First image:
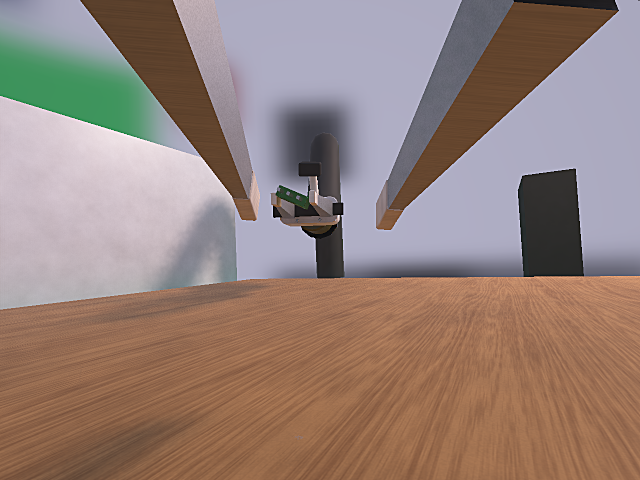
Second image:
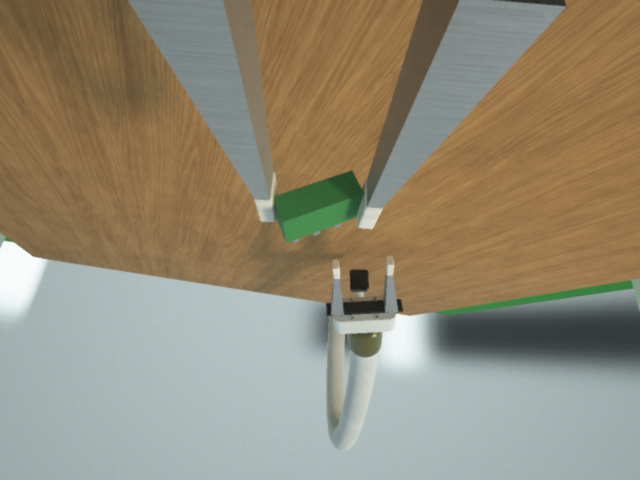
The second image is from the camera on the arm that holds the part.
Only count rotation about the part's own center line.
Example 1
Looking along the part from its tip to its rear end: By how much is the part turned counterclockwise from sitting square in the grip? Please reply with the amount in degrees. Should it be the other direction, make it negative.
-25
